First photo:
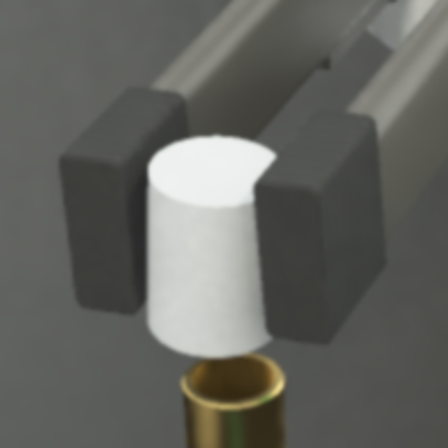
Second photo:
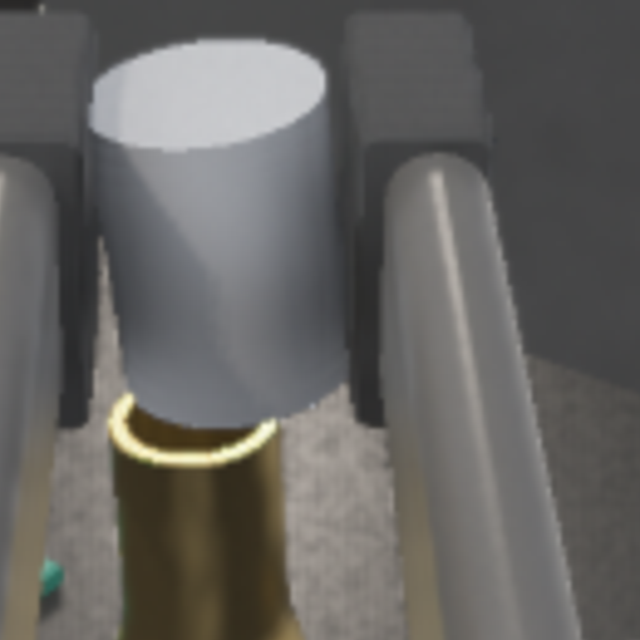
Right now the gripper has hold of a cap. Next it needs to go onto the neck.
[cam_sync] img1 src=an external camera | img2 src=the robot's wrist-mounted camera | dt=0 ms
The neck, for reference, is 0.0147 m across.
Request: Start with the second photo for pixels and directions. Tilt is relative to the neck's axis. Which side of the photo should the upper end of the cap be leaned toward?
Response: The right.
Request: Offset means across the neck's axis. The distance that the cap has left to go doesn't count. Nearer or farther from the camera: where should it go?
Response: farther
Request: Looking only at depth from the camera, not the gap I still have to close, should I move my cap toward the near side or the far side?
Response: Toward the far side.
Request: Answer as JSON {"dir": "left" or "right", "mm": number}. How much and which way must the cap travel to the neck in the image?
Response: {"dir": "left", "mm": 4.0}
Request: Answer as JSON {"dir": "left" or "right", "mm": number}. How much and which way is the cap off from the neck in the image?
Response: {"dir": "right", "mm": 4.0}
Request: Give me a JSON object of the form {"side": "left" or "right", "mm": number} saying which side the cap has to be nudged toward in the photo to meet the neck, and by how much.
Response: {"side": "left", "mm": 4.0}
